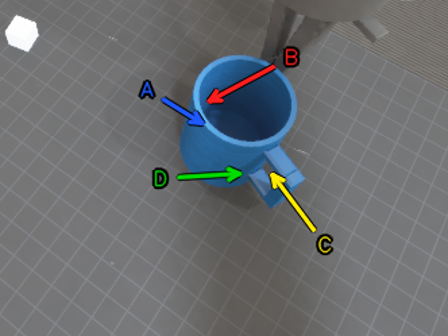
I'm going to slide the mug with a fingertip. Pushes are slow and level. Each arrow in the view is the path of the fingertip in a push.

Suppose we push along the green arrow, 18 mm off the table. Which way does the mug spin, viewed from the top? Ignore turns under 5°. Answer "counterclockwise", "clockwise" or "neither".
counterclockwise
